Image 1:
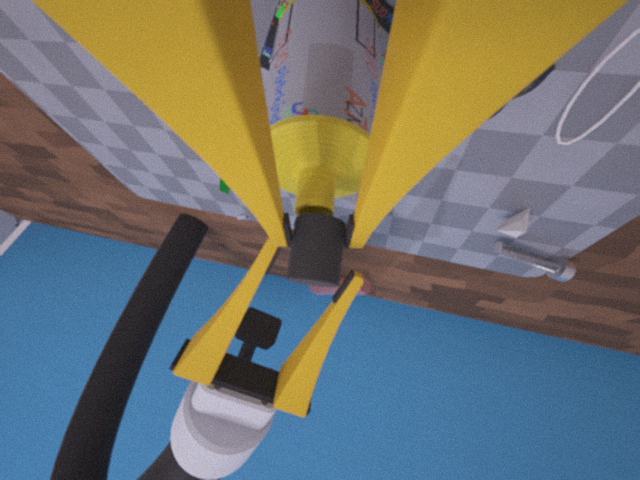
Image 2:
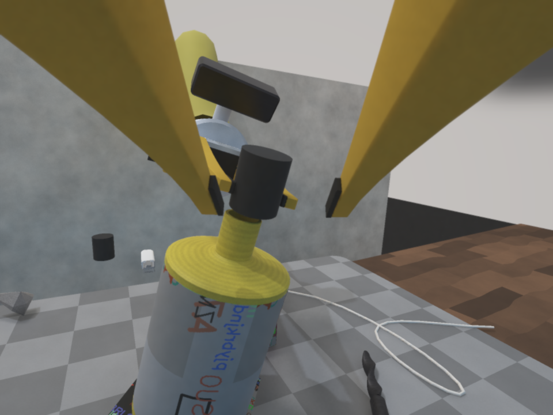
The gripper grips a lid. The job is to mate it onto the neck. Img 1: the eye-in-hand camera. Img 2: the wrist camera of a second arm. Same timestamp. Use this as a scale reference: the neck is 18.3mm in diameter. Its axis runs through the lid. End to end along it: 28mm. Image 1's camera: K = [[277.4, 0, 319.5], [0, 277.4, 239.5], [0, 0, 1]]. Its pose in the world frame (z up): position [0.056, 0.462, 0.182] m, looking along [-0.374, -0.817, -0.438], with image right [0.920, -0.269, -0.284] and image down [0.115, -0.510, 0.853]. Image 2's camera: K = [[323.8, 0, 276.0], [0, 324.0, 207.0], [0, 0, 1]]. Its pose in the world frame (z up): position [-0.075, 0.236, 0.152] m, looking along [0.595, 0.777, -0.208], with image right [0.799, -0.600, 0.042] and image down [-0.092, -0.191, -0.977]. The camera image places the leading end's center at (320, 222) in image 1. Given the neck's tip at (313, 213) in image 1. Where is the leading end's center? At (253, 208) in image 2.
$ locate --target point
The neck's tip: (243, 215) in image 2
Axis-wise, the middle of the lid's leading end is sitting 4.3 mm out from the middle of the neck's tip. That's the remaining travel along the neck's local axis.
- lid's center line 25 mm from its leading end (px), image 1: (313, 276)
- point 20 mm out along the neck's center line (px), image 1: (310, 254)
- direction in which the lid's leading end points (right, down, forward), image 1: [0.13, -0.96, 0.25]
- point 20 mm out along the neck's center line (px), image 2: (255, 175)
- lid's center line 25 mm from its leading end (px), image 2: (265, 158)
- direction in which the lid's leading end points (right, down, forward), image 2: [-0.25, 0.90, 0.34]
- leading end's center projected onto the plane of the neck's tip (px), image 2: (250, 217)
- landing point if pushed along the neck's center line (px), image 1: (321, 214)

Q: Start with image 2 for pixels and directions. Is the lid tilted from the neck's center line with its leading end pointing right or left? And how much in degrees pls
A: right, 2°

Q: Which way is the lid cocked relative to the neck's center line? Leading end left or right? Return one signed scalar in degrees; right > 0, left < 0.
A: 2

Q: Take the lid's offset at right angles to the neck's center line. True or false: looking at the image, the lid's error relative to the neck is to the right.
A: True

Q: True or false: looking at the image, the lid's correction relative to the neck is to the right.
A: False

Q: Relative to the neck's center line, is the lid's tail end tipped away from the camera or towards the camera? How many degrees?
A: towards, 6°

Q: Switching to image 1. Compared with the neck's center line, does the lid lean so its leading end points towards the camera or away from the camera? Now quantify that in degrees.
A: towards, 6°

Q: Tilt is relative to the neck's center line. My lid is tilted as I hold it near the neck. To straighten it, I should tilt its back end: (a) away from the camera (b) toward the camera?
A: b
